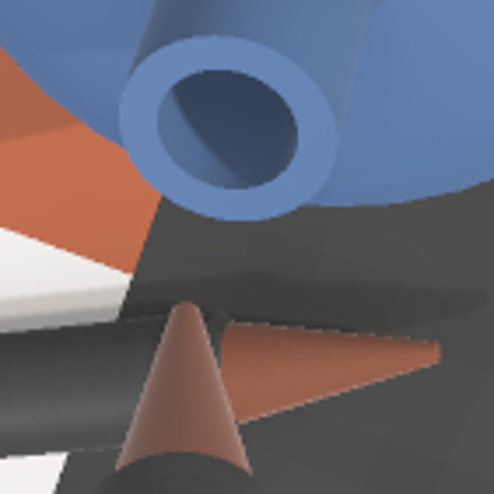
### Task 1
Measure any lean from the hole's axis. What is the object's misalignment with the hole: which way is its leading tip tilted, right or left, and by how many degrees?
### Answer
Left, 9 degrees
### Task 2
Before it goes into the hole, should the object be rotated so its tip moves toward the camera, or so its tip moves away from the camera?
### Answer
It should be rotated so its tip moves toward the camera.
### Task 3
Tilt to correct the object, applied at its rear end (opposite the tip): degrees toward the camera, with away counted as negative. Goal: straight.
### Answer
-8°
